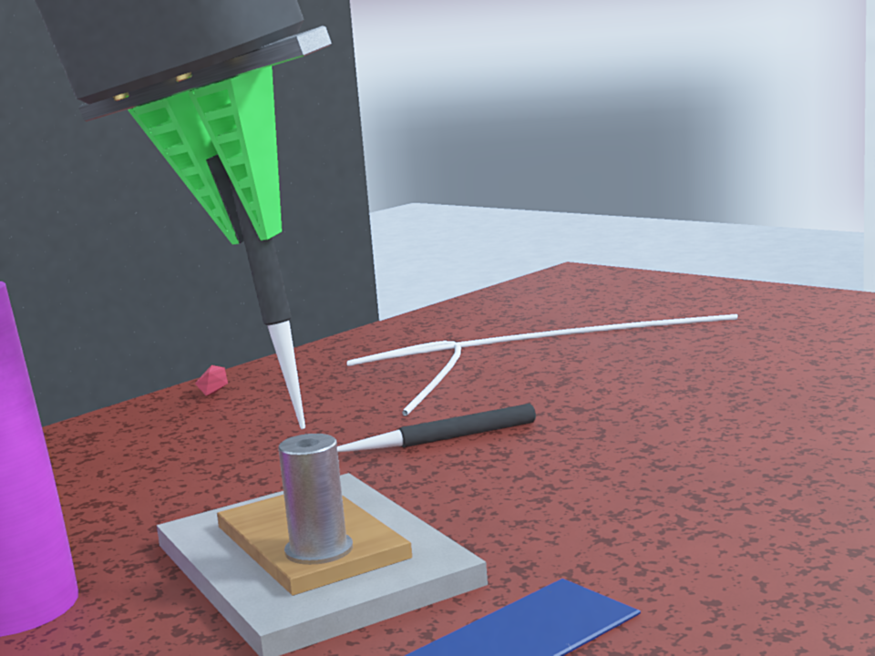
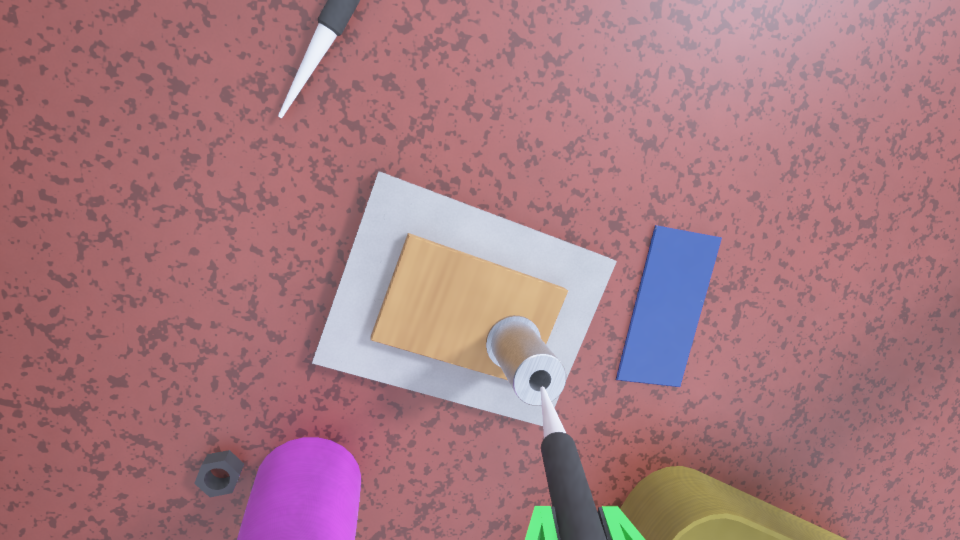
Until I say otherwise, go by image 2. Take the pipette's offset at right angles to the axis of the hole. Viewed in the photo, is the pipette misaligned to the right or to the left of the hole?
Left

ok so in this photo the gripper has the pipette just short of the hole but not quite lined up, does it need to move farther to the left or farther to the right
farther to the right

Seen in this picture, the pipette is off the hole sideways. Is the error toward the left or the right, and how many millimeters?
Toward the left, 0.8 mm

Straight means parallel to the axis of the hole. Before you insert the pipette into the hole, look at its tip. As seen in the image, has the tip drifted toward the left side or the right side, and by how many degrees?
The right side, 11 degrees
